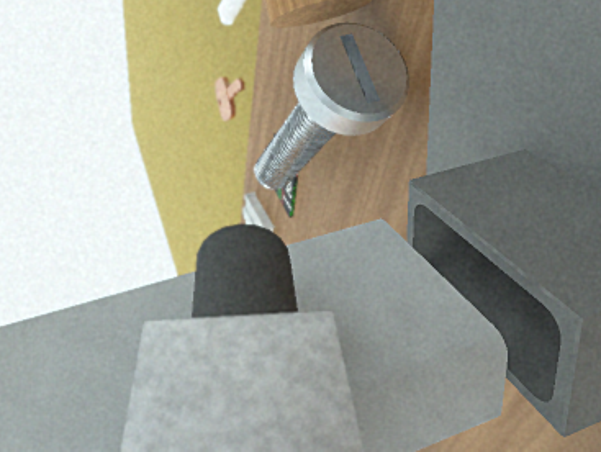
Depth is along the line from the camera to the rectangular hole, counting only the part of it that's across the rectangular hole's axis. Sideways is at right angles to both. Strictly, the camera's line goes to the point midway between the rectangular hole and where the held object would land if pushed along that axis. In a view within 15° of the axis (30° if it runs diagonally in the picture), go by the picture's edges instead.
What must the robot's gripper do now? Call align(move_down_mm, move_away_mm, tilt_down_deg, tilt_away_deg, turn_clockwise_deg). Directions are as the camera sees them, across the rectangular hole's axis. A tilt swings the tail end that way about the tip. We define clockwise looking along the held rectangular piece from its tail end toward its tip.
align(0.0, 0.0, 0, 0, 0)
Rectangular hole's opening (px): (474, 291)
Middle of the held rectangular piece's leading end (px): (430, 306)
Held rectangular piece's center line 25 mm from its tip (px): (290, 353)
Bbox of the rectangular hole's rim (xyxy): [411, 197, 563, 412]
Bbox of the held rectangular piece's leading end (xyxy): [375, 212, 509, 426]
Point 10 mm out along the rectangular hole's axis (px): (423, 308)
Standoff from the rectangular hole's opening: 0.85 cm
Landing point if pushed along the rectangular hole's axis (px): (474, 291)
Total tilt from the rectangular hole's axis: 0 degrees
